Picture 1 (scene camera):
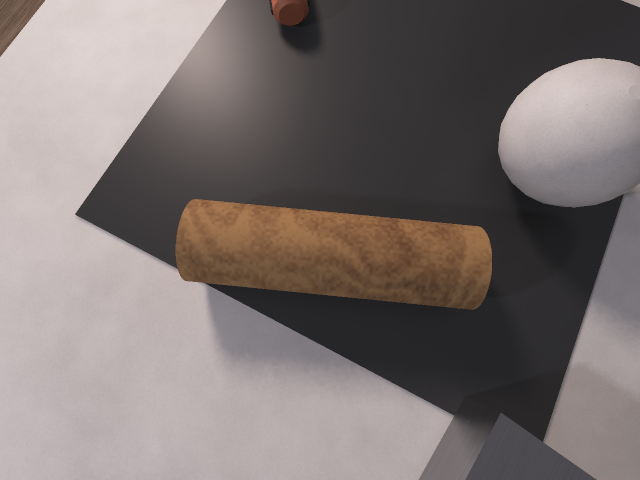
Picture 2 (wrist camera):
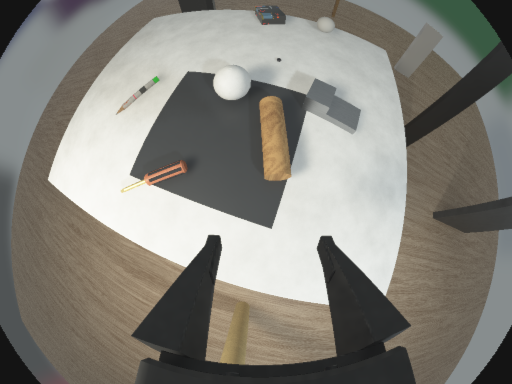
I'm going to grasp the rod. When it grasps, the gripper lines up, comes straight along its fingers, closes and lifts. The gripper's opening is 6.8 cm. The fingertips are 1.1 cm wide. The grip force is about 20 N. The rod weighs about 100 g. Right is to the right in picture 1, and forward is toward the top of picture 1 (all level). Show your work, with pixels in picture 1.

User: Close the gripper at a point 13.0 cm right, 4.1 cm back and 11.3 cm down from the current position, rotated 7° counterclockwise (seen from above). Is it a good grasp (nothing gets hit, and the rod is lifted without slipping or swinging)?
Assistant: Open fingertips: [294, 328] and [303, 176]
Their height above the table: 3.6 cm
Way in: clear.
The fingers overlap it by 0.9 cm from their tips.
They meet a corner or a slope.
That's too steep for friction to hold.
Answer: No
